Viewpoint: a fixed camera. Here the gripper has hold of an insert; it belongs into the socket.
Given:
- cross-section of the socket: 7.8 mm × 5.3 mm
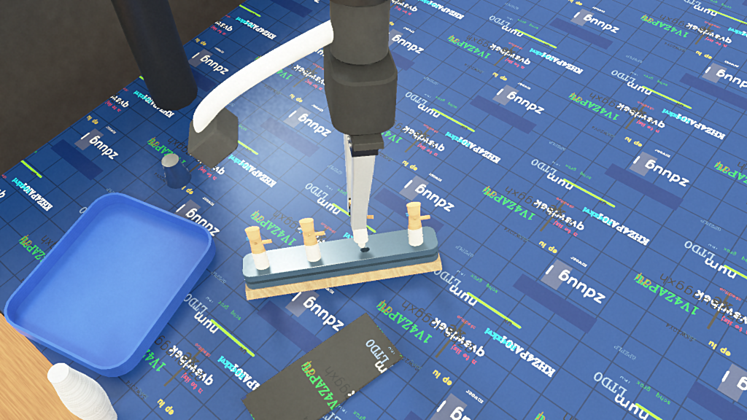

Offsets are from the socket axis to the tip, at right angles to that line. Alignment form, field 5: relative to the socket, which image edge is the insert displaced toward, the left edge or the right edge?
Left edge
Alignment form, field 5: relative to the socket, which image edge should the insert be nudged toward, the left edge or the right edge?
Right edge
